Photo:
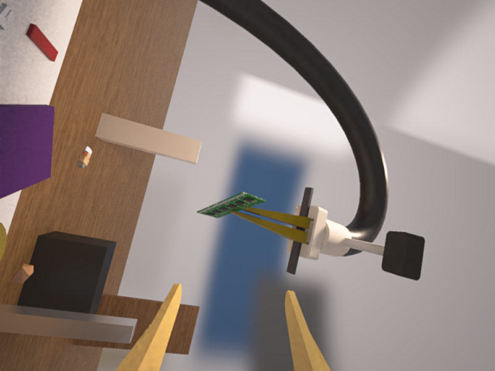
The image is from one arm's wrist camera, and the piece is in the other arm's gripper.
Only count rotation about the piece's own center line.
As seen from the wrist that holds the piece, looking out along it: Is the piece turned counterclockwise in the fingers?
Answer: No
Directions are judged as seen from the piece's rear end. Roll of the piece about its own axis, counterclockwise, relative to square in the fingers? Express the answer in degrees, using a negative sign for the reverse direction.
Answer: -19.7
